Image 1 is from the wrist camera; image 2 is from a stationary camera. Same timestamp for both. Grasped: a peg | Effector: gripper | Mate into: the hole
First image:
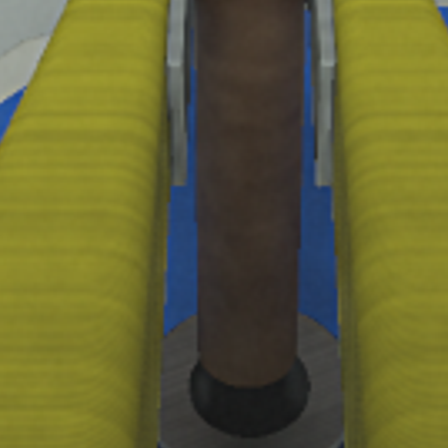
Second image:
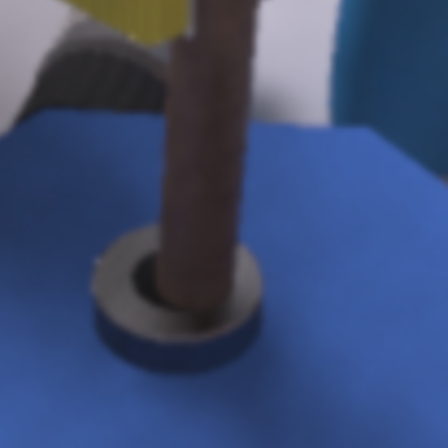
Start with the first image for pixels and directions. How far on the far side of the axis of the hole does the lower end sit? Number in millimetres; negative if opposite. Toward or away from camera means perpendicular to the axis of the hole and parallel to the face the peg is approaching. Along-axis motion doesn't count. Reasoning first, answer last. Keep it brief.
The first image: lower end at (247, 357), hole at (249, 385)
The second image: lower end at (194, 288), hole at (178, 278)
Let g be the gap along the axis, d the offset away from the first image's camera, and s the offset to the right in the first image
s ≈ -0.2 mm
In the first image it looks 2.6 mm out along the axis: 0.62 g + 0.79 d = 2.6
In the second image it looks -1.2 mm out along the axis: 0.74 g - 0.52 d - 0.43 s = -1.2
Solving: g = 0.4 mm, d = 3.0 mm
Answer: 3.0
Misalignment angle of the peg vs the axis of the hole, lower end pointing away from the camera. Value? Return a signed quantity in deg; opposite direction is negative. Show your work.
If it were straight, the peg would be seen about 39° from end-on
It's seen about 43° from end-on
Its upper end leans 43 - 39 = 4° away from the camera, so its lower end points towards the camera
Answer: -4
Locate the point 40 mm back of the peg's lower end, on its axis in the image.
(250, 19)
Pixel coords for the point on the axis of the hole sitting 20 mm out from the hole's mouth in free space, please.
(249, 238)
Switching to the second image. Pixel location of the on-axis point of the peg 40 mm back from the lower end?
(214, 27)
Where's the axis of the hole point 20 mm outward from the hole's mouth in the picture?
(179, 147)
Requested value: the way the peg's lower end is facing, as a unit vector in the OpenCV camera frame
[-0.07, 0.58, 0.81]
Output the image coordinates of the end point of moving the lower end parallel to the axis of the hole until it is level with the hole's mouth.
(194, 291)
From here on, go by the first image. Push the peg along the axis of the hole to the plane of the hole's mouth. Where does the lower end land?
(247, 360)
